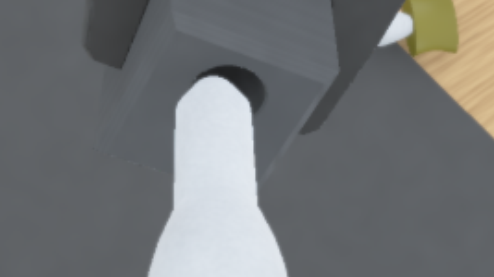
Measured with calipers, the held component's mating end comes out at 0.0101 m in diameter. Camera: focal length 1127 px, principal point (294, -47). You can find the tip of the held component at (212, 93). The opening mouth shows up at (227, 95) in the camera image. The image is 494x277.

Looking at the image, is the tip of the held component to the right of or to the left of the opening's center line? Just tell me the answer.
left

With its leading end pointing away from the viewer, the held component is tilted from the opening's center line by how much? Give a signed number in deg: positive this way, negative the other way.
1

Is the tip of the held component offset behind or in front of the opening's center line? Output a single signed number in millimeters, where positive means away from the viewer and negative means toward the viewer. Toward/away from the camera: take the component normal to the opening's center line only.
-3

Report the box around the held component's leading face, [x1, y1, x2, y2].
[191, 76, 234, 109]

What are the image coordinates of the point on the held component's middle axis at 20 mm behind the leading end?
(215, 199)

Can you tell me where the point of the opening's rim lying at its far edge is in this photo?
(227, 123)

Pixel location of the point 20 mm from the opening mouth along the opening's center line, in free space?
(227, 200)

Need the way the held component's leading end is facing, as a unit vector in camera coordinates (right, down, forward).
[-0.08, -0.55, 0.83]

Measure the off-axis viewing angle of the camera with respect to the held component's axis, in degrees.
40

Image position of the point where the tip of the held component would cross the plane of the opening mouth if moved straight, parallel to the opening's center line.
(213, 78)
